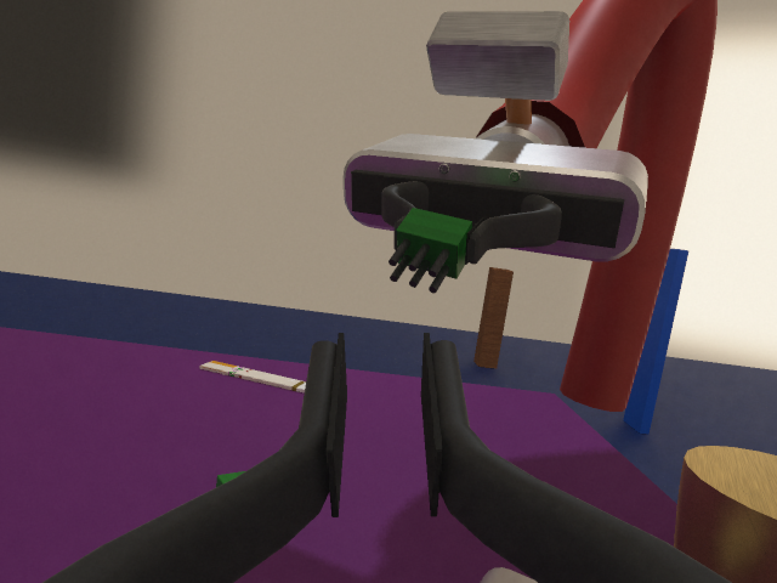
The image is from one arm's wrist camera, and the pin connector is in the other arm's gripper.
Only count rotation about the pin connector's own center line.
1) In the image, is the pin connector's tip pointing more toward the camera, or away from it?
Toward
